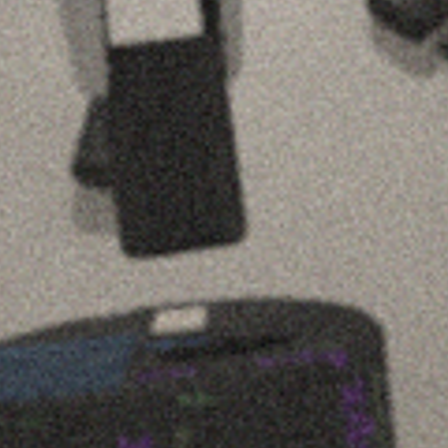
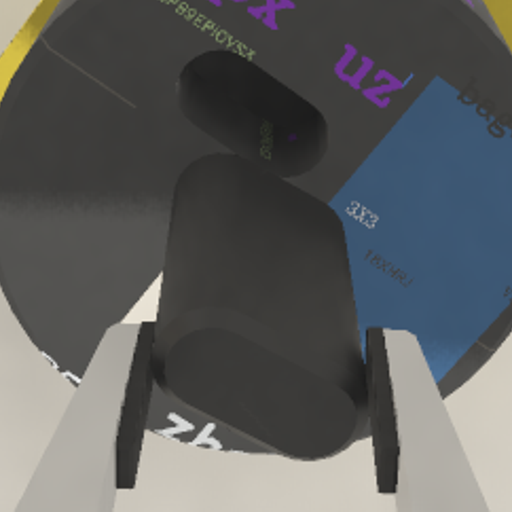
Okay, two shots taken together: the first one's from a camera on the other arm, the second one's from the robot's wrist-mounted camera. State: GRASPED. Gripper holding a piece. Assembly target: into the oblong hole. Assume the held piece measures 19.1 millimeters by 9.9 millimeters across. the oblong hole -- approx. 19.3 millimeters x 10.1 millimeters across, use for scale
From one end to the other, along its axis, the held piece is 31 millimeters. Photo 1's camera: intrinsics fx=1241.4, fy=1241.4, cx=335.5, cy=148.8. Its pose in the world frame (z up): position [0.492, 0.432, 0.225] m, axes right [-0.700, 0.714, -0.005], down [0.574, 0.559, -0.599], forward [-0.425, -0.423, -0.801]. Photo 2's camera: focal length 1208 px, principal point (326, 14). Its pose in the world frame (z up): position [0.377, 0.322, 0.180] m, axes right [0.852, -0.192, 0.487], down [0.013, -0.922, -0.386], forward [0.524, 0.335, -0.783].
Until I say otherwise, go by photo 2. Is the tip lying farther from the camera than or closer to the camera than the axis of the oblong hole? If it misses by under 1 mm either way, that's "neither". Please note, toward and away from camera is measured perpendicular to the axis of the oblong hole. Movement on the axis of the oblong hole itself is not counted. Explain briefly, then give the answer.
Photo 2: tip at (260, 212), oblong hole at (253, 114)
Photo 1: tip at (186, 250), oblong hole at (223, 348)
Let g be the gap along the axis, d the offset away from photo 2's camera, and s the offset to the right in photo 2
s ≈ 1.3 mm
In photo 2 it looks 10.1 mm out along the axis: 0.37 g + 0.93 d - 0.01 s = 10.1
In photo 1 it looks 14.9 mm out along the axis: 0.98 g + 0.18 d - 0.11 s = 14.9
Solving: g = 14.4 mm, d = 5.1 mm
Final answer: farther
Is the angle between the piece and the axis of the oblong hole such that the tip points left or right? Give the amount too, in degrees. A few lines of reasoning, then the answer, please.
Tip at (260, 212)
30 mm back along its center line: (261, 386)
If it were straight, that would be at (252, 380)
The difference has a component of 9.2 px right
At about 12.4 px/mm, that's 9.2 / 12.4 = 0.7 mm
Its back end leans asin(0.7 / 30) = 1° that way, so its tip points left
Final answer: left, 1°
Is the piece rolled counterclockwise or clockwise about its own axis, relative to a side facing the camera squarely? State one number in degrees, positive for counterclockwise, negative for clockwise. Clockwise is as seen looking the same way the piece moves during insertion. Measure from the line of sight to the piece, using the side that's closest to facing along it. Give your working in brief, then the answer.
Across its tip, its midline runs from (191, 175) to (326, 249)
Square to the camera, that would run from (180, 214) to (339, 211)
So it's rolled about 32° clockwise
Final answer: -32
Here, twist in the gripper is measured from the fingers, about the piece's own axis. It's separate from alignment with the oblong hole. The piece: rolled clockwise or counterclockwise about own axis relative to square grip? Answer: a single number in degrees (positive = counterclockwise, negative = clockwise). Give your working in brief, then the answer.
Across its tip, its midline runs from (191, 175) to (326, 249)
Square in the fingers, that would run from (180, 211) to (339, 213)
So it's rolled about 30° clockwise
Final answer: -30
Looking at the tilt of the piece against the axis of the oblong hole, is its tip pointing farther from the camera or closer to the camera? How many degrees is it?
closer, 1°
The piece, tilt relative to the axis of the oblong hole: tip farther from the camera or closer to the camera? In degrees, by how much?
closer, 1°
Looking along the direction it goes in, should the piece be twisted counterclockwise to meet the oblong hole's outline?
No.
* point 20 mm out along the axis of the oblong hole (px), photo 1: (208, 212)
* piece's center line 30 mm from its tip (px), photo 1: (157, 47)
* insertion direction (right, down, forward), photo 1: [0.10, 0.99, 0.07]
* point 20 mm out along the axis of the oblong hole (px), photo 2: (248, 190)
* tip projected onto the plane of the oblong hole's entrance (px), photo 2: (262, 156)
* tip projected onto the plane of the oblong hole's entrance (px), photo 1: (197, 346)
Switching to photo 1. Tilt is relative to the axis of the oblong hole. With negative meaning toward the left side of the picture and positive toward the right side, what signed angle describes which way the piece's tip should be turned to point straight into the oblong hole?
-2°
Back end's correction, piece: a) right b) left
a
